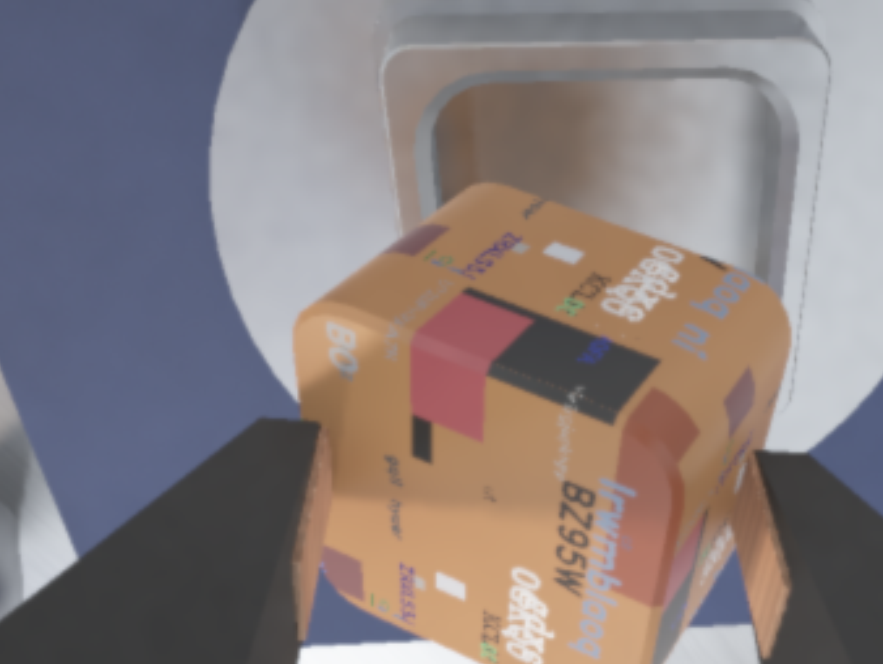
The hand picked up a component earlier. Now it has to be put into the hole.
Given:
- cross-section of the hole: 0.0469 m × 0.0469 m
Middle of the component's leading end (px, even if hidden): x=603, y=382
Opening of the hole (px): x=609, y=257
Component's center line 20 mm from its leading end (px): x=526, y=469
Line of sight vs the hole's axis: 26 degrees
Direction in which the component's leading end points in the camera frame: [0.43, -0.60, 0.67]

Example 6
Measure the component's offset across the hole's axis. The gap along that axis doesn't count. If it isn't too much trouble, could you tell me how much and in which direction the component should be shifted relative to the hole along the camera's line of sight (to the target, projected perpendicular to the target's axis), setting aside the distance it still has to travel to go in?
5.2 mm toward the camera

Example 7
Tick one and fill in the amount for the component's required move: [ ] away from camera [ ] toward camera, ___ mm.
Toward camera, 5.2 mm

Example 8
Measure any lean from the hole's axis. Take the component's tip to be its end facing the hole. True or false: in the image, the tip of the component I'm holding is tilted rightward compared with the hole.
True

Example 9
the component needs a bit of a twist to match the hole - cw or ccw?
ccw

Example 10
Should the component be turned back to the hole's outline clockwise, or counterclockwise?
counterclockwise

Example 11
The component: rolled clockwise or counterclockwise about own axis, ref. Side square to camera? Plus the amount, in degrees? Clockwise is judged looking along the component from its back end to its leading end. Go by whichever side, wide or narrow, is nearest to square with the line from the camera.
27 degrees counterclockwise
